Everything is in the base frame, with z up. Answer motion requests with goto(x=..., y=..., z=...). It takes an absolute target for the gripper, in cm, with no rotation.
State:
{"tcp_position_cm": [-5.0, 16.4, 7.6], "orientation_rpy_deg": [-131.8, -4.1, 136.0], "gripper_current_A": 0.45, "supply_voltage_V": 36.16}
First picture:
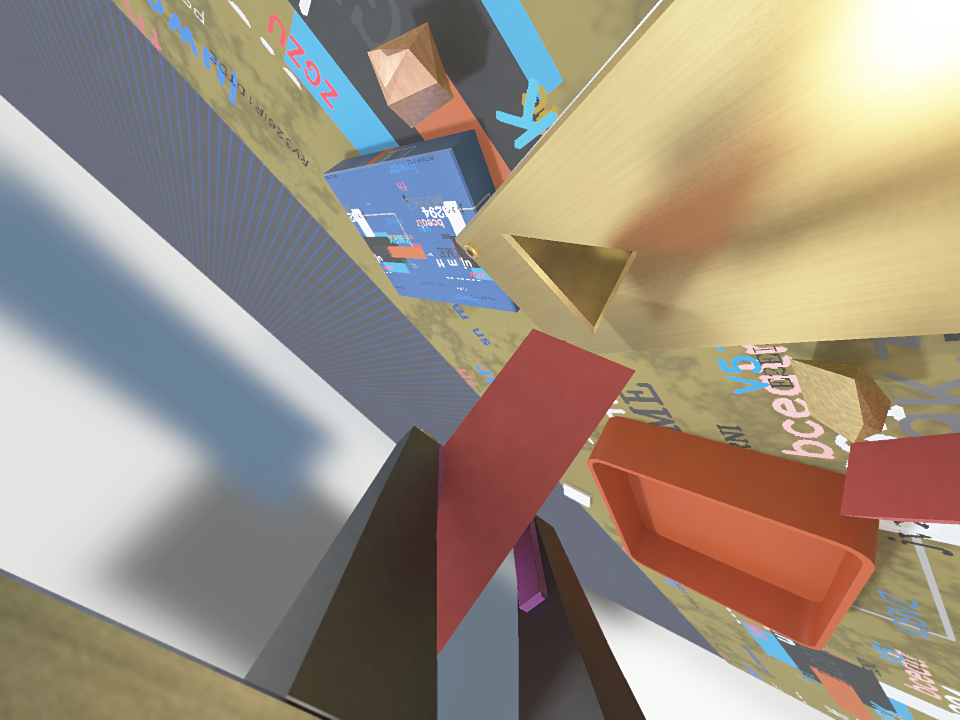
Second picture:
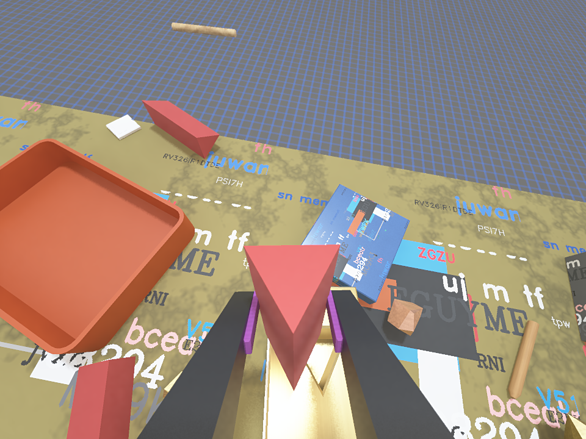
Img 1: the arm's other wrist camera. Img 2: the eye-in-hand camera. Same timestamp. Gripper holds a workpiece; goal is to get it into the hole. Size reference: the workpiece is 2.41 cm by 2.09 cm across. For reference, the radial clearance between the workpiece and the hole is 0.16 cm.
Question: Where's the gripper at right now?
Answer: [-5.0, 16.4, 7.6]
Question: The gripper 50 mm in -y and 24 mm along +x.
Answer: goto(x=-2.6, y=11.4, z=7.6)
